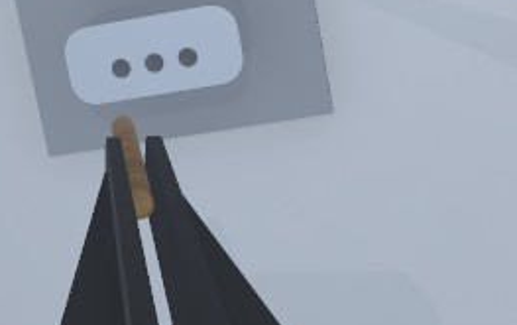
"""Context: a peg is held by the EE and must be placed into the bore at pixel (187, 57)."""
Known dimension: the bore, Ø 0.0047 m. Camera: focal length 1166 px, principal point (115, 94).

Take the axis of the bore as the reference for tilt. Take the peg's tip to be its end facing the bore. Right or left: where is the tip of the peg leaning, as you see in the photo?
left
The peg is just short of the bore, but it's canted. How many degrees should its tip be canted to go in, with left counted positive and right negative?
-13°
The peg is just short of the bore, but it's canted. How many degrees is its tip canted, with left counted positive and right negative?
+13°
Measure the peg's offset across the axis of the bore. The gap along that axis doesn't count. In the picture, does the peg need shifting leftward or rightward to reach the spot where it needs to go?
It needs shifting rightward.
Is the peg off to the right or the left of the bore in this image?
The left
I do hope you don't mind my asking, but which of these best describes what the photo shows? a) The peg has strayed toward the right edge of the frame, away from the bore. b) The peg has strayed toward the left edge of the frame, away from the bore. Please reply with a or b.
b
